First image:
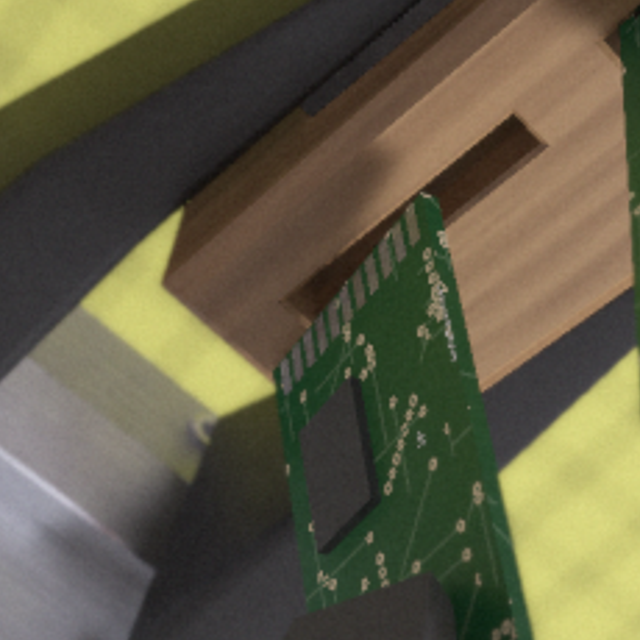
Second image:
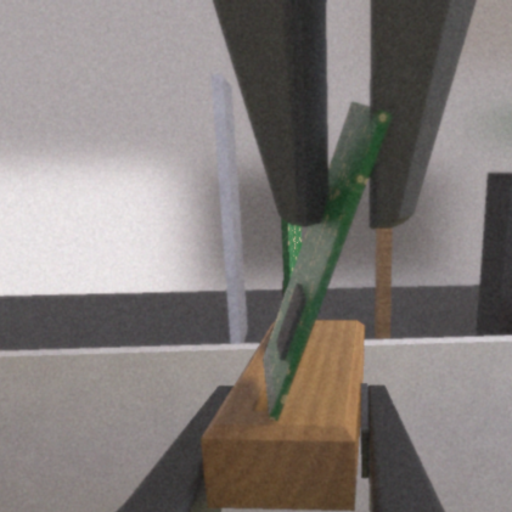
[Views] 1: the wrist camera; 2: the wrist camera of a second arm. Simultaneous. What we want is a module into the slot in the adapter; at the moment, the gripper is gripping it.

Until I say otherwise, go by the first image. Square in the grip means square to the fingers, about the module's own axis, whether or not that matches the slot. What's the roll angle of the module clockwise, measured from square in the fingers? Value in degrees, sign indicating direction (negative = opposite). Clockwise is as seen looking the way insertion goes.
-31
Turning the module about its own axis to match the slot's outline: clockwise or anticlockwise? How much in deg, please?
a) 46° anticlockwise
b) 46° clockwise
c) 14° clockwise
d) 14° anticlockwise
c
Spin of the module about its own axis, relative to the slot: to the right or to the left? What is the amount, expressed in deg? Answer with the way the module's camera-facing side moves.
Left, 14°
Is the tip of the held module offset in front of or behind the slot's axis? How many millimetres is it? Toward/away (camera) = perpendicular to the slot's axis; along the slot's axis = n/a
Behind, 5.3 mm
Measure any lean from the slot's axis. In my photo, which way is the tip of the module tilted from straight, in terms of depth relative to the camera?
Toward the camera
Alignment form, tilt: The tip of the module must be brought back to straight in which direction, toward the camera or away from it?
The tip must be brought back 15° away from the camera.
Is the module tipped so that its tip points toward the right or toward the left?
Its tip points toward the left.
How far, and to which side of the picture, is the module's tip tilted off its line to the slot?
15° to the left
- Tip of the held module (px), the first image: [350, 287]
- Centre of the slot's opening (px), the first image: [407, 227]
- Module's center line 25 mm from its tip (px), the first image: [395, 536]
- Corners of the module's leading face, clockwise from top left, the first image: [420, 190], [437, 196], [287, 374], [271, 370]
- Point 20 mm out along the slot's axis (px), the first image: [390, 367]
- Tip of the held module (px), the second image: [269, 388]
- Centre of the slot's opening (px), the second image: [274, 384]
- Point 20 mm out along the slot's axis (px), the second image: [269, 289]
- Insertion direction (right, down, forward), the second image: [0.00, 0.94, 0.34]
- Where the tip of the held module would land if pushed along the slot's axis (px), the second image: [270, 397]
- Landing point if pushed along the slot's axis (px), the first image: [351, 276]
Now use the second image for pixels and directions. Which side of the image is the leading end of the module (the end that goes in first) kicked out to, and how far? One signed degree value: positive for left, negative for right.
20°
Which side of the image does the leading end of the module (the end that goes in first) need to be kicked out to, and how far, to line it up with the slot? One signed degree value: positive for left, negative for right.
-20°
